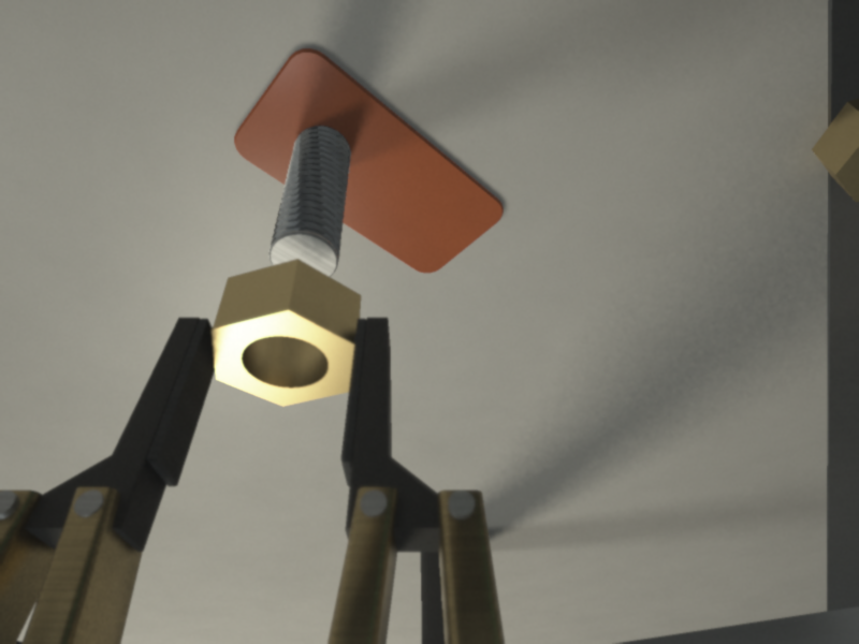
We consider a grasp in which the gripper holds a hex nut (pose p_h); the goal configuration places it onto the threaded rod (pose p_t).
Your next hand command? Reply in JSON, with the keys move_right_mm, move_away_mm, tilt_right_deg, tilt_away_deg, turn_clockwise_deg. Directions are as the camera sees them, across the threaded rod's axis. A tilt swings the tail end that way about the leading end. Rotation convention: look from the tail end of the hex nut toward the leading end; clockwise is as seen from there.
{"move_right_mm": 0.1, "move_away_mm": 0.0, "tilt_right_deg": 0, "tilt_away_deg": 0, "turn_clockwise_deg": 0}
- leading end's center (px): (294, 311)
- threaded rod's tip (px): (303, 260)
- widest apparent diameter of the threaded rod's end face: 66 px
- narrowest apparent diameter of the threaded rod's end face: 47 px
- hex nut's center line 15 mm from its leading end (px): (286, 356)
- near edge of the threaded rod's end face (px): (308, 235)
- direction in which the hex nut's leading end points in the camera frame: [-0.04, -0.74, 0.67]
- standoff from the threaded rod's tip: 19.8 mm
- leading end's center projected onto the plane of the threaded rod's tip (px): (303, 259)
